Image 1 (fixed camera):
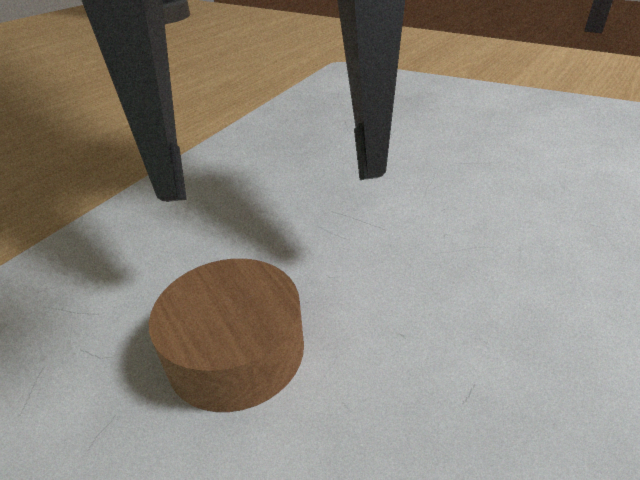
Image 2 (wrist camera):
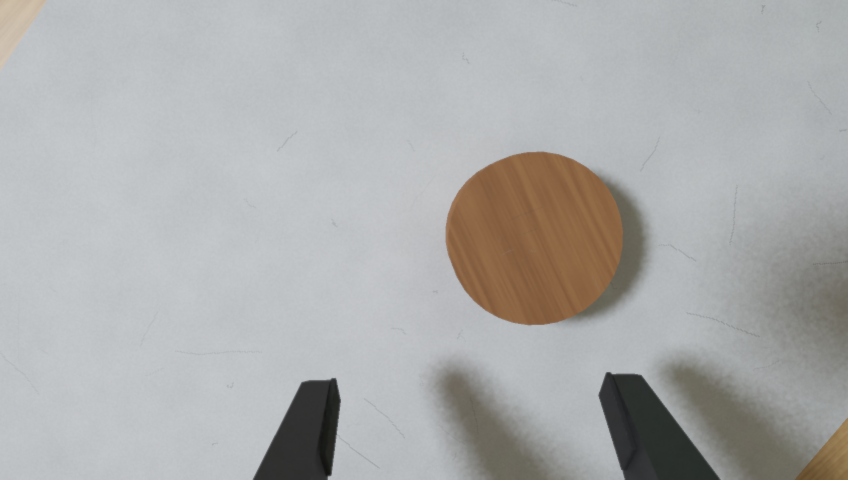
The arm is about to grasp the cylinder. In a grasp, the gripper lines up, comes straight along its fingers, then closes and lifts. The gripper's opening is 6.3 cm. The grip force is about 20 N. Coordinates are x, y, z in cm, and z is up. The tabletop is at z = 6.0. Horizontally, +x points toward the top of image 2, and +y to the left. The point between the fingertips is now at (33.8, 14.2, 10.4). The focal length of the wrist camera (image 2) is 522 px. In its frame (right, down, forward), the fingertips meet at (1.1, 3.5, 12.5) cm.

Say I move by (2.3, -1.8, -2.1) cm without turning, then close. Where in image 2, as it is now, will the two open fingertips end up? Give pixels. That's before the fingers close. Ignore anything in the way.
(414, 279) and (642, 274)

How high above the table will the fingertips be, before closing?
2.3 cm

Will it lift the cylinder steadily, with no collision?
No.

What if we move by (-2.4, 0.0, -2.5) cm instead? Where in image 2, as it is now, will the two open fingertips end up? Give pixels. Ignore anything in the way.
(354, 436) and (569, 431)
